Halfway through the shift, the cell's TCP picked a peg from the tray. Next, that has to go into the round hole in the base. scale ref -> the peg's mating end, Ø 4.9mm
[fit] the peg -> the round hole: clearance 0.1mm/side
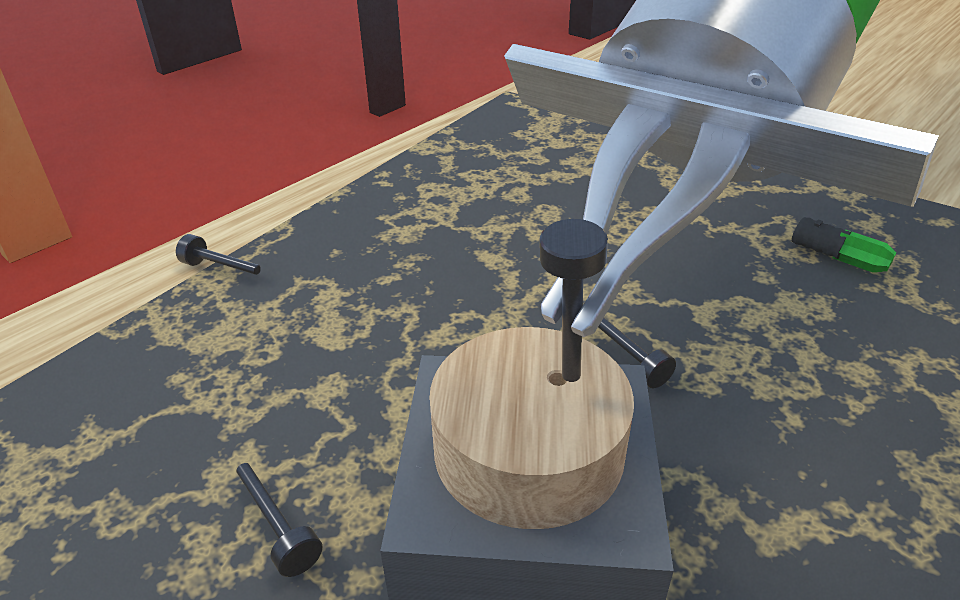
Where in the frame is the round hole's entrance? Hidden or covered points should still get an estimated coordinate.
[558, 377]

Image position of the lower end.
[571, 376]

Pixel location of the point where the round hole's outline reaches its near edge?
[557, 384]

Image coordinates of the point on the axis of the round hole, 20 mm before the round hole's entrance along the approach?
[562, 323]

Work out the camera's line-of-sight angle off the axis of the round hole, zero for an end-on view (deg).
46 degrees

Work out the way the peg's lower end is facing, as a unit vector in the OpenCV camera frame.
[0.07, 0.76, 0.64]

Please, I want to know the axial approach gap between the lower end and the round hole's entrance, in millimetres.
8.3 mm

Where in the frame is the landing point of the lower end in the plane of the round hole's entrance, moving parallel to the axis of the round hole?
[569, 398]

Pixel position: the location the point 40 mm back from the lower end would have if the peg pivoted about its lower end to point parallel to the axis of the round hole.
[582, 251]

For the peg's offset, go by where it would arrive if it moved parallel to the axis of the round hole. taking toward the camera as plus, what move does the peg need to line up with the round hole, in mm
-7.4 mm

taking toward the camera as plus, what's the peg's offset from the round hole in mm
+7.4 mm

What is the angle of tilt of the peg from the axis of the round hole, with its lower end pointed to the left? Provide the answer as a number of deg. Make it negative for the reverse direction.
-3

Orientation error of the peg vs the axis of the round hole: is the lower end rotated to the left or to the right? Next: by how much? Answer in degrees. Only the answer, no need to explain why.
right, 3 degrees

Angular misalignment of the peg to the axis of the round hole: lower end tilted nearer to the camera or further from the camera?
further

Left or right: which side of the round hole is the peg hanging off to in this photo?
right

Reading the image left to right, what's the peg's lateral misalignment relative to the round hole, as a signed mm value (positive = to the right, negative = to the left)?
+3.5 mm
